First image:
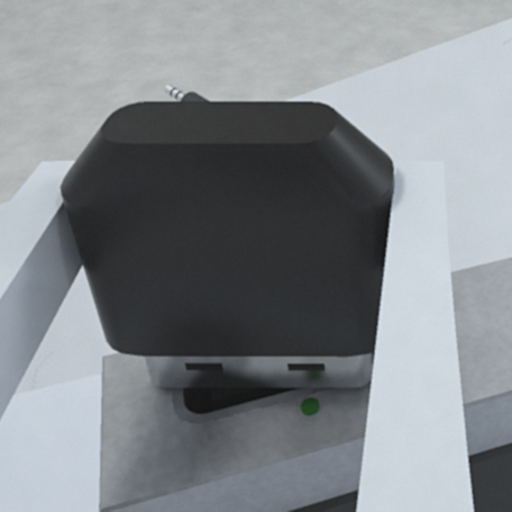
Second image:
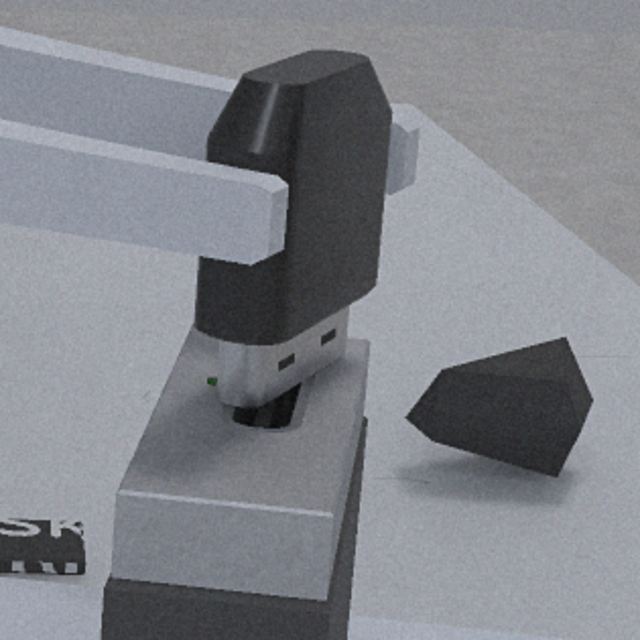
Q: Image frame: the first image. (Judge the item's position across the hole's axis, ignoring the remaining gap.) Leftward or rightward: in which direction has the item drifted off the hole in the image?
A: Leftward

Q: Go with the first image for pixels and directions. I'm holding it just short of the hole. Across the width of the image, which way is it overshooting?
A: To the left.

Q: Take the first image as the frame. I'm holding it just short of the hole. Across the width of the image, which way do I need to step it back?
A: To the right.

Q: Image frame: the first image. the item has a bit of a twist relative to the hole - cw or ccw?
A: cw
